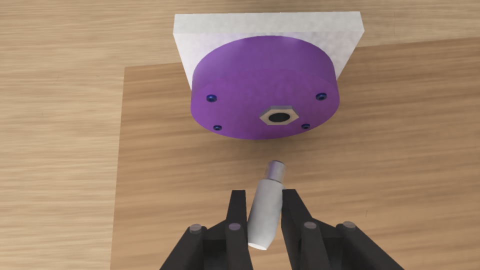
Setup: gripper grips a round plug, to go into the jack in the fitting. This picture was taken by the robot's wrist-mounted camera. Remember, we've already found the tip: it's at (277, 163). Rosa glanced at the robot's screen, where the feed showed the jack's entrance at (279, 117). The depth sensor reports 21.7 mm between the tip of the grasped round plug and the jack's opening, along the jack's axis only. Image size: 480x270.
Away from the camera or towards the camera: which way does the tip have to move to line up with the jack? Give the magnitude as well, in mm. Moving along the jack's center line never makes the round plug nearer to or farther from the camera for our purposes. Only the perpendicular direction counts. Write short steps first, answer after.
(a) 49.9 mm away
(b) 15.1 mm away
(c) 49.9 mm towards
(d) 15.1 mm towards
Tip at (277, 163), jack at (279, 117)
Gap along the axis ≈ 21.7 mm
Pushed straight in, it lands at (275, 129)
Its miss has a component of 11.0 px away from the camera
Scale that way ≈ 0.73 px/mm
Offset = 11.0 / 0.73 = 15.1 mm
Answer: d
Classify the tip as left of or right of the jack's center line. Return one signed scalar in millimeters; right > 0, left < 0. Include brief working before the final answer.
Tip at (277, 163), jack at (279, 117)
Gap along the axis ≈ 21.7 mm
Pushed straight in, it lands at (275, 129)
Its miss has a component of 4.9 px left
Scale that way ≈ 1.75 px/mm
Offset = 4.9 / 1.75 = 2.8 mm
Answer: -2.8
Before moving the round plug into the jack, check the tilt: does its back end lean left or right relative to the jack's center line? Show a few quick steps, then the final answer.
Tip at (277, 163)
30 mm back along its center line: (264, 214)
If it were straight, that would be at (281, 218)
The difference has a component of 16.0 px left
At about 1.92 px/mm, that's 16.0 / 1.92 = 8.3 mm
Its back end leans asin(8.3 / 30) = 16° that way, so its tip points right
Answer: left
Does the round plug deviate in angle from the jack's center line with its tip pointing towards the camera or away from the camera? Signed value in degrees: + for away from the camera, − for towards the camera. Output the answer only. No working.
12
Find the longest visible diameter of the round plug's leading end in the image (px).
14
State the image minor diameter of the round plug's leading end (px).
6
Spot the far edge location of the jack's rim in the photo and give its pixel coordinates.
(279, 122)
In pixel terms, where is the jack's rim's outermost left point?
(268, 118)
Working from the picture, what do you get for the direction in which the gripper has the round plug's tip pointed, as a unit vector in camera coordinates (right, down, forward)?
[0.29, -0.82, 0.50]
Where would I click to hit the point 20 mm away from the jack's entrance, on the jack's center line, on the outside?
(281, 152)
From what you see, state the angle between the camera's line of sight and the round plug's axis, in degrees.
63
